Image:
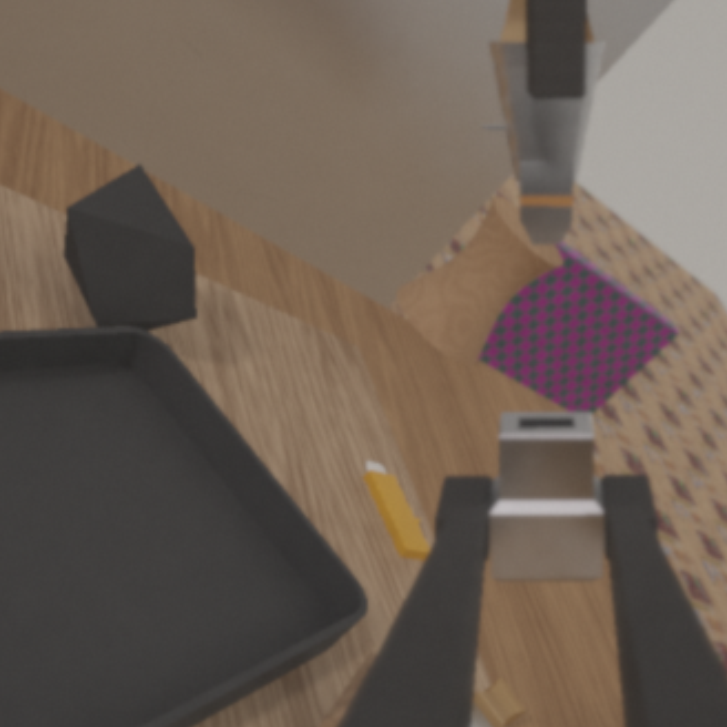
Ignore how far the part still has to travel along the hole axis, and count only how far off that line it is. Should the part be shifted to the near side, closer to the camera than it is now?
Yes
